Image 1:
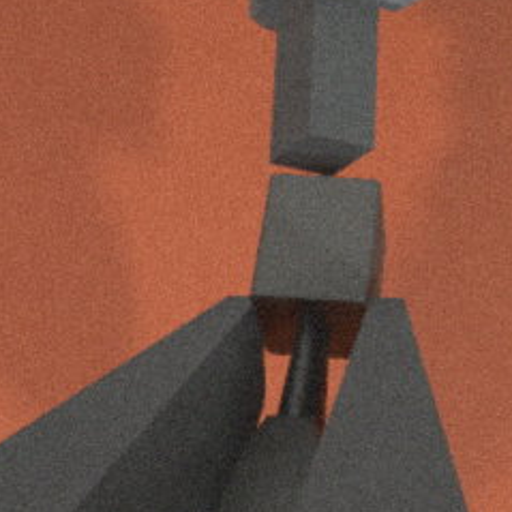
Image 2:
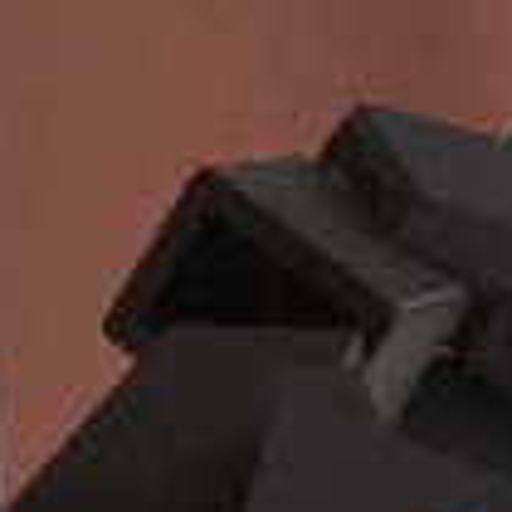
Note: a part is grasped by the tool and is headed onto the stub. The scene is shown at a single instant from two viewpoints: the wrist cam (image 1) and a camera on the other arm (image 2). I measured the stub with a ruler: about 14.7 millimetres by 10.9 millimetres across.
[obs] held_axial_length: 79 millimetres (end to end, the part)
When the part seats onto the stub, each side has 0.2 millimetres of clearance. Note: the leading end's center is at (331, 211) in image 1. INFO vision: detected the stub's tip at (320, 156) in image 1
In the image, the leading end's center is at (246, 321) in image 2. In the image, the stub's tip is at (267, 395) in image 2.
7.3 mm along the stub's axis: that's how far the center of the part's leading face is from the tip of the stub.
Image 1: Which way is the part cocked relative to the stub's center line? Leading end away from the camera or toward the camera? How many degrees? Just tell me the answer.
12° away

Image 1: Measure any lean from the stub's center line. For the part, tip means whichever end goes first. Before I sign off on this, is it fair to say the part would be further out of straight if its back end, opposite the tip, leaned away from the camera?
No

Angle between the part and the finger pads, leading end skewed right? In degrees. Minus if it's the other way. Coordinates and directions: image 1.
3

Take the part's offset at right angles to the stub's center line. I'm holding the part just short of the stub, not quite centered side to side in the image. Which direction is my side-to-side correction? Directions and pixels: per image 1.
Leftward.

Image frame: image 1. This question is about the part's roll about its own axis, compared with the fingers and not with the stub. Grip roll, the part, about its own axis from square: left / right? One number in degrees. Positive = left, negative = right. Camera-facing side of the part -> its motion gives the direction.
0

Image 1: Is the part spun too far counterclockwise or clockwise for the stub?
Counterclockwise

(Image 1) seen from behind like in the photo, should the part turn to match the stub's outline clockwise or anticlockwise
clockwise

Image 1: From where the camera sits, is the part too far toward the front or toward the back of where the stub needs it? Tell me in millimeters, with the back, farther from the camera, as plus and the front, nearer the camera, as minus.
+4.4 mm

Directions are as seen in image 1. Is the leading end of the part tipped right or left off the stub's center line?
Right

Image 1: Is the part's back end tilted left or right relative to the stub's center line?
Left
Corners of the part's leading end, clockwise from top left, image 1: (269, 171), (381, 178), (386, 247), (286, 240)
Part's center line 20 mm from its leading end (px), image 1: (314, 326)
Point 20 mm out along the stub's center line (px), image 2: (319, 320)
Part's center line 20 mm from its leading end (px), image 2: (334, 295)
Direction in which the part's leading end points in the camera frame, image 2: [-0.30, 0.07, -0.95]
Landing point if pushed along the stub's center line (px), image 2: (224, 348)
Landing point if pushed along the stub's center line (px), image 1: (332, 167)

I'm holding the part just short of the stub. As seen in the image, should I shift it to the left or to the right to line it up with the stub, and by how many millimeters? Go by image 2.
To the right, 3.2 mm
